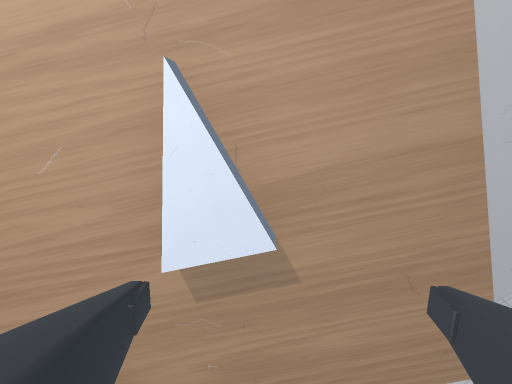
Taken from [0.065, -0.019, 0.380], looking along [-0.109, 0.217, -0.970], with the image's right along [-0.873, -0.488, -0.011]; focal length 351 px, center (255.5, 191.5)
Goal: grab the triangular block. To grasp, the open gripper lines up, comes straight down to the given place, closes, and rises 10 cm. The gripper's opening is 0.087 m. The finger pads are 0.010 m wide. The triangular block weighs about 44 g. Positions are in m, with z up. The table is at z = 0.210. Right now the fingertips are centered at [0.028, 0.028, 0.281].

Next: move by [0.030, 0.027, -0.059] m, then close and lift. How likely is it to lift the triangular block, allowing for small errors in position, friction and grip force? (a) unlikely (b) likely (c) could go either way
b

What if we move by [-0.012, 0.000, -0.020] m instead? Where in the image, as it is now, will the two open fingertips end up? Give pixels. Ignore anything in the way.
[196, 281] and [430, 285]

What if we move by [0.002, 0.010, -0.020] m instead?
[149, 284] and [382, 288]
